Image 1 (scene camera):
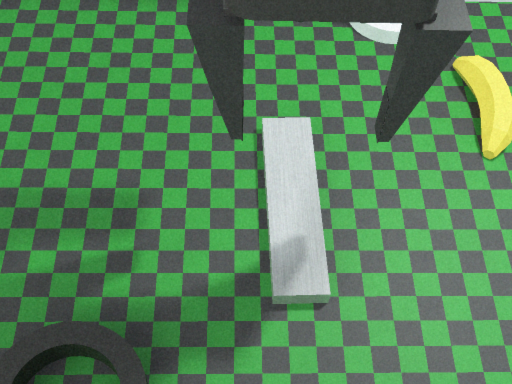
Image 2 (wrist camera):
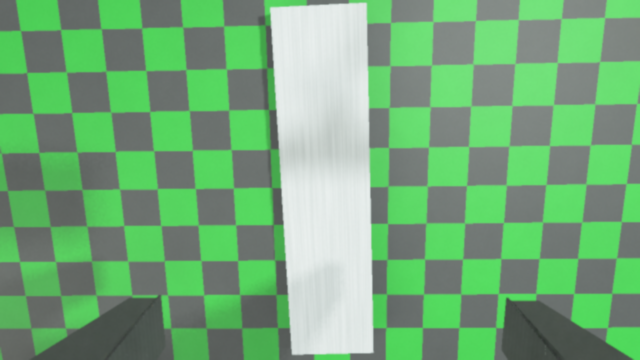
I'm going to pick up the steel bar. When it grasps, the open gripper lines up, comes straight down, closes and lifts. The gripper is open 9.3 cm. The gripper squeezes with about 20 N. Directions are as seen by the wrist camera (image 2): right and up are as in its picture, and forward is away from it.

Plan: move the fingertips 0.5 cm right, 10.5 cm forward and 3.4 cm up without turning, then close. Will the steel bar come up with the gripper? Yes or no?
Yes

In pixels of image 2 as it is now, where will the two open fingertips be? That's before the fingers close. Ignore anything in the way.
[245, 190] and [426, 190]

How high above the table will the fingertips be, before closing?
0.5 cm
